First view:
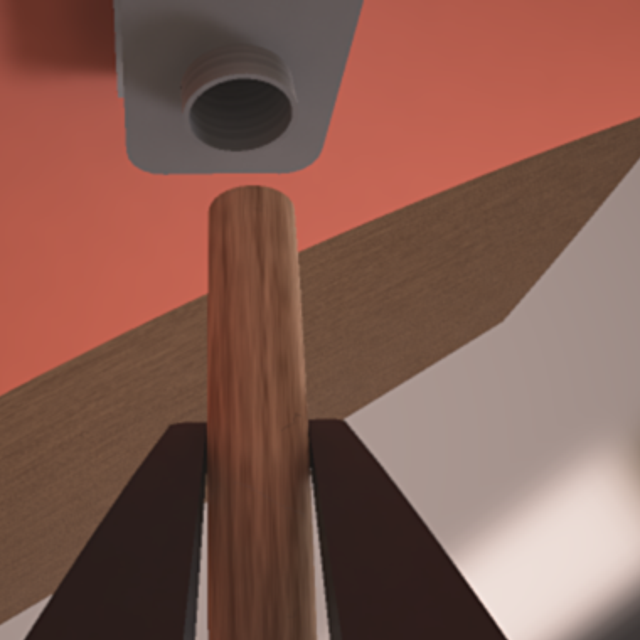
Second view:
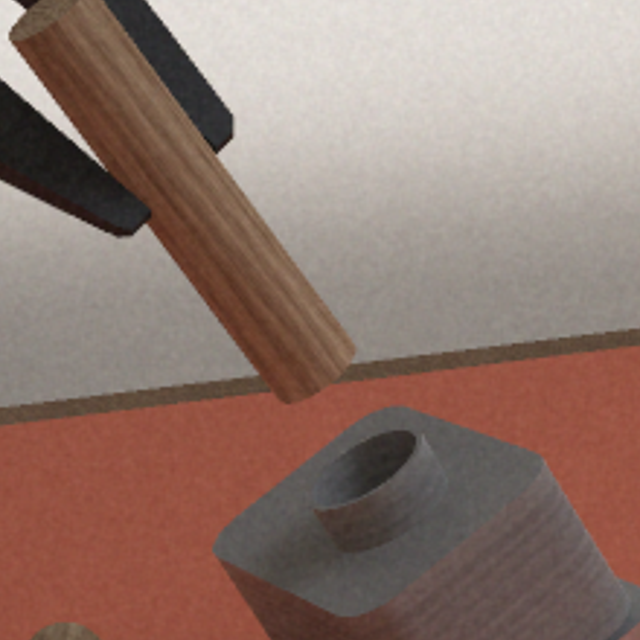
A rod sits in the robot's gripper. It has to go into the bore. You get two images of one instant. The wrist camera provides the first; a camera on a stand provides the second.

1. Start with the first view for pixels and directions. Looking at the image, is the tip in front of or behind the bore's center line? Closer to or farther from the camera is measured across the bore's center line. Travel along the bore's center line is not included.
behind

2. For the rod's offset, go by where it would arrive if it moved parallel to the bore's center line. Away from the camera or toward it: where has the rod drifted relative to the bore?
Away from it

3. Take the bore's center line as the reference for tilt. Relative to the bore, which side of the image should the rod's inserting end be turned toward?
Left

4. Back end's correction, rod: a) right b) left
a
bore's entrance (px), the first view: (240, 116)
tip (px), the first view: (251, 212)
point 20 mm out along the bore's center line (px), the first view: (249, 183)
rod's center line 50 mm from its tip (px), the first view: (257, 442)
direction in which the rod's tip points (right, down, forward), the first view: [-0.02, -0.94, 0.34]
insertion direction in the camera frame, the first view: [-0.09, -0.94, 0.33]
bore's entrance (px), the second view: (363, 467)
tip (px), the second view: (316, 371)
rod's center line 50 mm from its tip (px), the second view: (164, 166)
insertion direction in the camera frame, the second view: [0.51, 0.81, 0.28]
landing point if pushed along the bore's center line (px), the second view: (378, 470)
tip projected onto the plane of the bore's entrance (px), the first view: (241, 133)

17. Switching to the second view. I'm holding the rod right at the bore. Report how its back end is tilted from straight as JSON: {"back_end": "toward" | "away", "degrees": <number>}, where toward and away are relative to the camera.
{"back_end": "toward", "degrees": 1.6}

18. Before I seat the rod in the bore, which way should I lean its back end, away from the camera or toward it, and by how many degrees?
Away from the camera, by 1.6 degrees.
